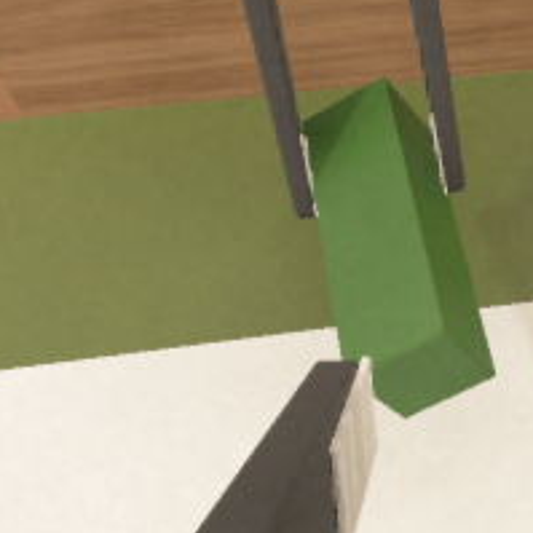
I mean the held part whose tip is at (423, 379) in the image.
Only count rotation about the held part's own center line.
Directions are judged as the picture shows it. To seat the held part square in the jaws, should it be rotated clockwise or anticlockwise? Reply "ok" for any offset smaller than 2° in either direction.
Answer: Clockwise

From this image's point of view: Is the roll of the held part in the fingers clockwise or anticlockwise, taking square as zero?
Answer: Anticlockwise

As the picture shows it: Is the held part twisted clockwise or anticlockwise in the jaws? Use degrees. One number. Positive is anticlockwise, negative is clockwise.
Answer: +24
